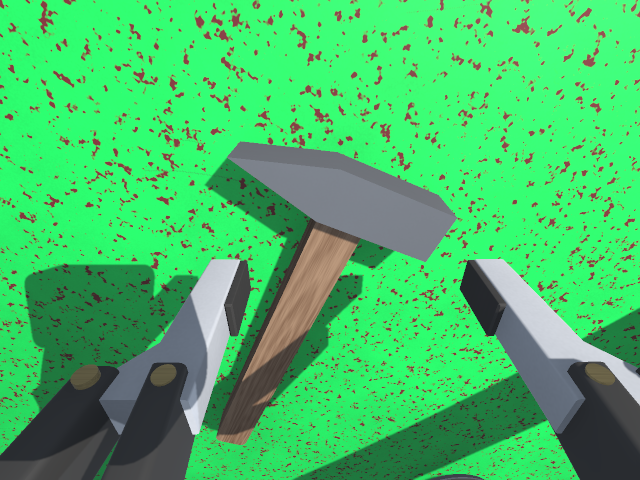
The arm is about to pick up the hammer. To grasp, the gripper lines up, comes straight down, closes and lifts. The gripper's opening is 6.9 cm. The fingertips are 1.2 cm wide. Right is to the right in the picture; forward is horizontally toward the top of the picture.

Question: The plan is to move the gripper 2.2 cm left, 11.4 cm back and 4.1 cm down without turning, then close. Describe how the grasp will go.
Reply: A finger hits the hammer on the way in.

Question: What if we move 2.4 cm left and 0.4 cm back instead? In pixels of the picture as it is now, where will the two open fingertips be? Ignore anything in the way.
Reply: (179, 285) and (388, 284)

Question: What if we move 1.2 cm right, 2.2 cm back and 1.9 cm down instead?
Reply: (293, 289) and (461, 289)

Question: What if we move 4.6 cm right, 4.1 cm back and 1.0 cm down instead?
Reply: (374, 338) and (539, 338)
